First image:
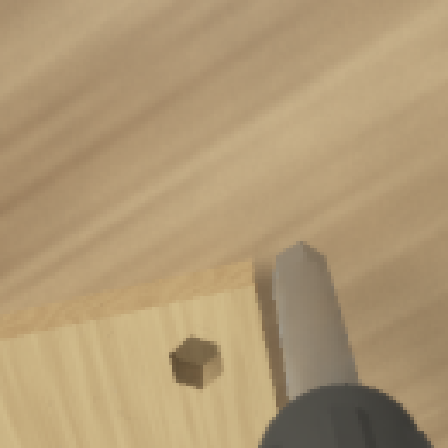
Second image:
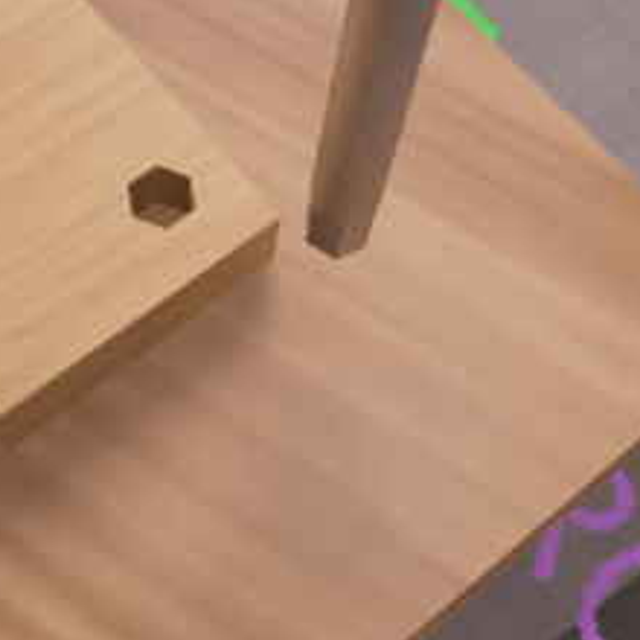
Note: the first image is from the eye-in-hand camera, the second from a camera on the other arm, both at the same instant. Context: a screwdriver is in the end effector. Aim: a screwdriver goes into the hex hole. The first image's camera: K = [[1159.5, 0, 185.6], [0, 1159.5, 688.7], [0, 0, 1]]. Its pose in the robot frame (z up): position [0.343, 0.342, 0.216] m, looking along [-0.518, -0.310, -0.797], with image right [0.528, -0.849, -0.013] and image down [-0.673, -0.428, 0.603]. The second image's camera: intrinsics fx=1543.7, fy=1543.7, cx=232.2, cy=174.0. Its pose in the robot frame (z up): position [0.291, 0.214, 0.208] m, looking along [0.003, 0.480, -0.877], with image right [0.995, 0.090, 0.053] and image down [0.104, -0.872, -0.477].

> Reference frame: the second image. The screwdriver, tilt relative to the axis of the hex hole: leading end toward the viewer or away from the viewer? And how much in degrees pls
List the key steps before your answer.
If it were straight, the screwdriver would be seen about 27° from end-on
It's seen about 27° from end-on
Its tail end leans 27 - 27 = 0°
=> 0 degrees

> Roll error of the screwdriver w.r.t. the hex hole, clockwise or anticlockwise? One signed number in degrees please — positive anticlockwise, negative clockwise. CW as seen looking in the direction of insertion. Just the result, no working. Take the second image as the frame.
-13

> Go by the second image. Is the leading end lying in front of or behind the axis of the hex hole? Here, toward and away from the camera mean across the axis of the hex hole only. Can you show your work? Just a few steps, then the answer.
The second image: leading end at [336, 230], hex hole at [161, 196]
The first image: leading end at [299, 268], hex hole at [196, 363]
Let g be the gap along the axis, d the offset away from the second image's camera, and s the offset to the right in the second image
s ≈ 22.1 mm
In the second image it looks -3.6 mm out along the axis: 0.46 g + 0.88 d - 0.11 s = -3.6
In the first image it looks -13.8 mm out along the axis: 0.37 g - 0.51 d - 0.78 s = -13.8
Solving: g = 4.3 mm, d = -3.6 mm
=> In front
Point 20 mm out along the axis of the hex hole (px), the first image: [195, 414]
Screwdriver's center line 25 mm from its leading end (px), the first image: [311, 328]
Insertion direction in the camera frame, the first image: [0.01, -0.60, 0.80]
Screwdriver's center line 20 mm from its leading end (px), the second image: [356, 150]
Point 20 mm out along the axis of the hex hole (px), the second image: [163, 115]
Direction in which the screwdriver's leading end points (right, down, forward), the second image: [-0.05, 0.48, 0.88]
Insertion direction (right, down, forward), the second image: [-0.05, 0.48, 0.88]
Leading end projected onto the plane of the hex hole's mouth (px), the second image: [332, 245]
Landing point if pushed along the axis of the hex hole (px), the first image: [297, 260]
